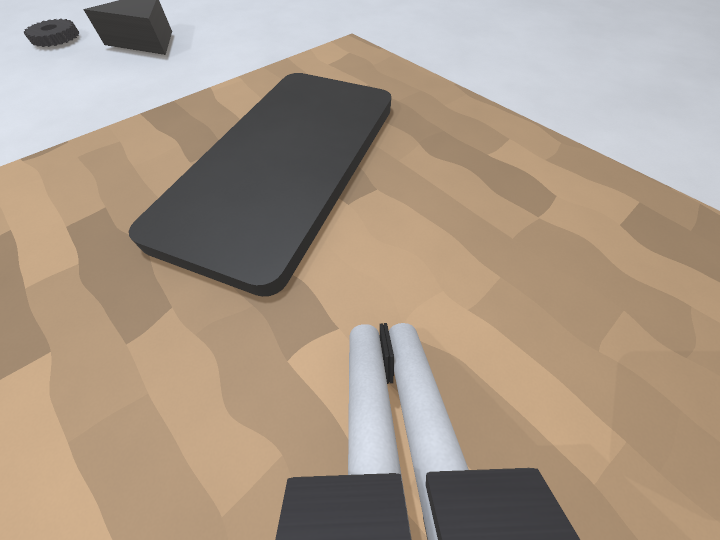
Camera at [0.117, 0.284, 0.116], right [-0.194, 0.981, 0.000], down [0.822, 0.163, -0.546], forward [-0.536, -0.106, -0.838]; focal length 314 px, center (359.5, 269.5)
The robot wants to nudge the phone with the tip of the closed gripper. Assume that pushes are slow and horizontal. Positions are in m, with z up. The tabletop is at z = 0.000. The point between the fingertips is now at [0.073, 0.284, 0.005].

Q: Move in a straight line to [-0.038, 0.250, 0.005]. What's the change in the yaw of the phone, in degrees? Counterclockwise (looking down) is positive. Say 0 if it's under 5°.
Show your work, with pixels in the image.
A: The push goes from [383, 335] to [353, 142].
In the image, it goes mostly up.
The center of mass is at [285, 157].
The push's line passes right of the center of mass.
Pushing up, right of the center of mass, turns it counterclockwise.
Answer: 11
